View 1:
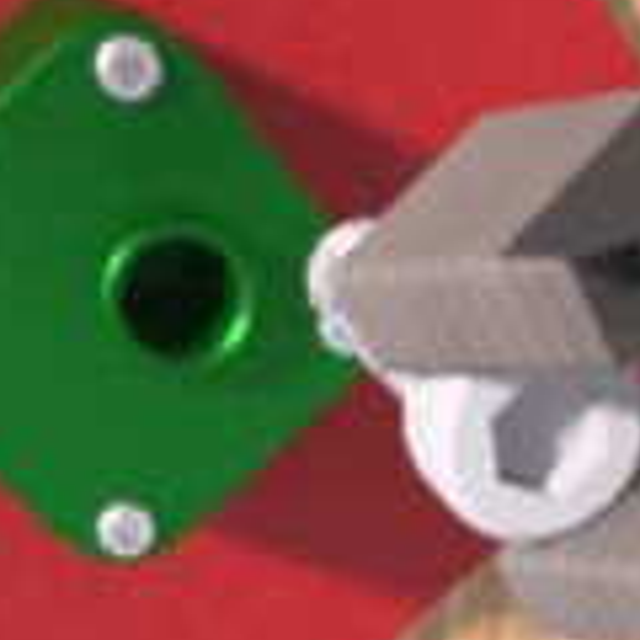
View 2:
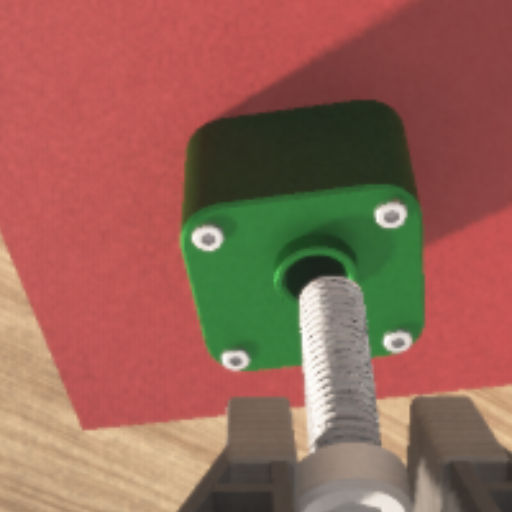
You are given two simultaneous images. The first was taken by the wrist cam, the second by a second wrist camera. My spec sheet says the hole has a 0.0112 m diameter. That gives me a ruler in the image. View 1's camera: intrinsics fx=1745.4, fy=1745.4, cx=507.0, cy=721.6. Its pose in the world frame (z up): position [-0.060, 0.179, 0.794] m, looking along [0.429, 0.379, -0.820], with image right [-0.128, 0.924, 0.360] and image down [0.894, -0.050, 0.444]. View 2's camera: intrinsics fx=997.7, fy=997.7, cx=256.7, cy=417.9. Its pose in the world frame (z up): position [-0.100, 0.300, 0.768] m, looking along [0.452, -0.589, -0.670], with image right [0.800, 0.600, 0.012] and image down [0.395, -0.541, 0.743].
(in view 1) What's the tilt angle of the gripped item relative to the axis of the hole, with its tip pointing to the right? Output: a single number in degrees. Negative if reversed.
0

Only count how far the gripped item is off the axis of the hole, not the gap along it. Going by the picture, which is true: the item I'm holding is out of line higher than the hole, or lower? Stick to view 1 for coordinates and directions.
higher

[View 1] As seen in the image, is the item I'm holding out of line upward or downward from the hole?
upward

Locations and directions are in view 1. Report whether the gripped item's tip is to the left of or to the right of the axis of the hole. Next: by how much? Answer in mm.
right, 11.8 mm

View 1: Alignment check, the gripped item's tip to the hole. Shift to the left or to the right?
left
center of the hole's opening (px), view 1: (183, 302)
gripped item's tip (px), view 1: (363, 278)
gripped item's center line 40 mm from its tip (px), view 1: (536, 425)
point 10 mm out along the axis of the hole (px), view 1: (207, 330)
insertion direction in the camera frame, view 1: [-0.36, -0.44, 0.82]
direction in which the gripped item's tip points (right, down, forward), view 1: [-0.35, -0.45, 0.82]
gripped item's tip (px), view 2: (331, 298)
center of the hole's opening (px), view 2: (316, 282)
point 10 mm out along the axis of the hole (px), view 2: (319, 320)
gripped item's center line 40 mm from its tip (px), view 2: (351, 507)
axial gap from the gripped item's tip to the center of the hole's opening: 19.5 mm
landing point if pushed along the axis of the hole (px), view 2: (324, 221)
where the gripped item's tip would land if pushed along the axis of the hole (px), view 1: (302, 229)
